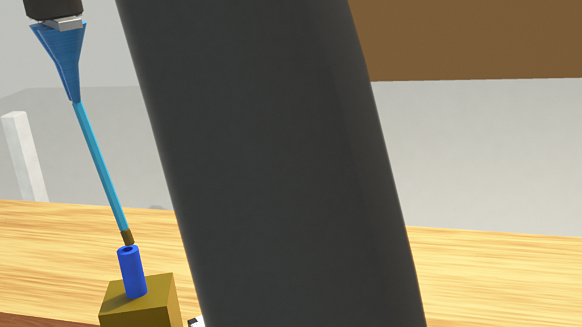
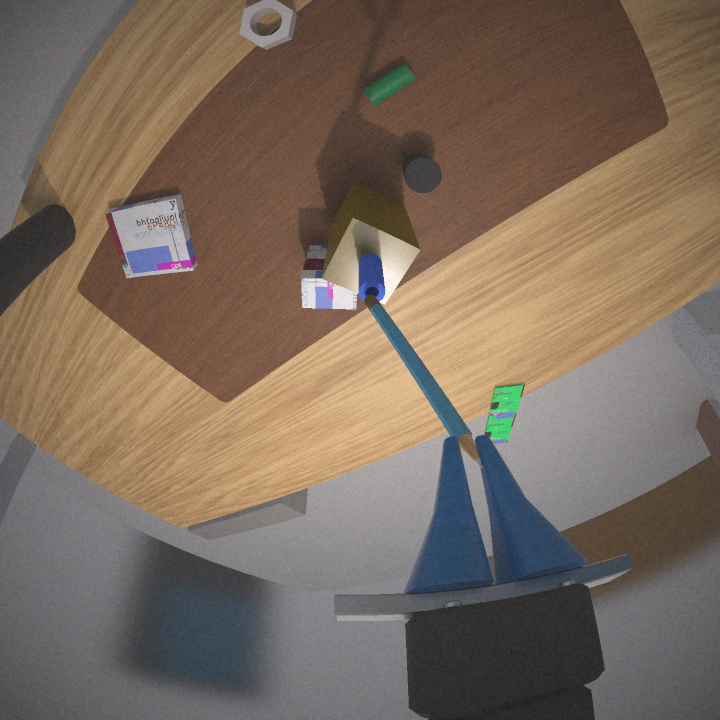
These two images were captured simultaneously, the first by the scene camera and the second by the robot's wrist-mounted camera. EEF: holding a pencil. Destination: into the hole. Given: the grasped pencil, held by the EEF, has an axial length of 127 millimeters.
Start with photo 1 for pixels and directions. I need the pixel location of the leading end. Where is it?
[130, 244]
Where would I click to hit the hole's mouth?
[127, 249]
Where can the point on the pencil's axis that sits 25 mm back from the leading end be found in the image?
[118, 214]
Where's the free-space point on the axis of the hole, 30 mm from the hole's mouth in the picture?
[119, 213]
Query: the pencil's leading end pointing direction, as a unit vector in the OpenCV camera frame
[0.32, 0.94, 0.12]
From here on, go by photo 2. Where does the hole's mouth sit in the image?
[372, 292]
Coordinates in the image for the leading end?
[369, 299]
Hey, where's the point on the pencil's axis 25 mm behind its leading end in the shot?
[384, 320]
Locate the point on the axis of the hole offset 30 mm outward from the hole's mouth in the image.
[373, 322]
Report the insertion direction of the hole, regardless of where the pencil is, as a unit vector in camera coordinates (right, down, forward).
[-0.01, -0.67, 0.74]
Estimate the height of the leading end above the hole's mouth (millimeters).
3.3
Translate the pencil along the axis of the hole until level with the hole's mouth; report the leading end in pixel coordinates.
[369, 296]
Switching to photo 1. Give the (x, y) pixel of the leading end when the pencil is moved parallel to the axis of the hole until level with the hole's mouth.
[131, 248]
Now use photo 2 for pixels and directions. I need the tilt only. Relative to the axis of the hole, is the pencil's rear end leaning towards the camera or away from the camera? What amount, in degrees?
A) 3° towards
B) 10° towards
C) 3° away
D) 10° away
A
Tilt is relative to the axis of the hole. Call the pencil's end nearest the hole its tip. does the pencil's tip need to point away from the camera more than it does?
no
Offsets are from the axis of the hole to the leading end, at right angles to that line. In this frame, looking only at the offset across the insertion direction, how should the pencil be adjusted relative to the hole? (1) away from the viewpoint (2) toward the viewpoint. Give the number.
2
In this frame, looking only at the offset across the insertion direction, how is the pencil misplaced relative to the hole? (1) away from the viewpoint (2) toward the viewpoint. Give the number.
1
